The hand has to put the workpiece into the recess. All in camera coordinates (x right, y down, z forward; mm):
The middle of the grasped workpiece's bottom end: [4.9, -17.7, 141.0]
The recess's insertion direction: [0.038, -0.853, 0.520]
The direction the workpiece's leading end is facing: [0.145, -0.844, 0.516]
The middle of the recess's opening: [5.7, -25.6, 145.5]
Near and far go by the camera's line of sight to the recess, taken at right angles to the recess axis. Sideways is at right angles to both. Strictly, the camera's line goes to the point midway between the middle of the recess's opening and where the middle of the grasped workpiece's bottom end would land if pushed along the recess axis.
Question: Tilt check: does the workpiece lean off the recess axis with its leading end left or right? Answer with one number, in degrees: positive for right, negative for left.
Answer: +6
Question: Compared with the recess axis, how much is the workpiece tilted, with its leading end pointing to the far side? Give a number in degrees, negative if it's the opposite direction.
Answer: 0
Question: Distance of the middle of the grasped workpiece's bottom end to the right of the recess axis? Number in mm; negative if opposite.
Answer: -0.6
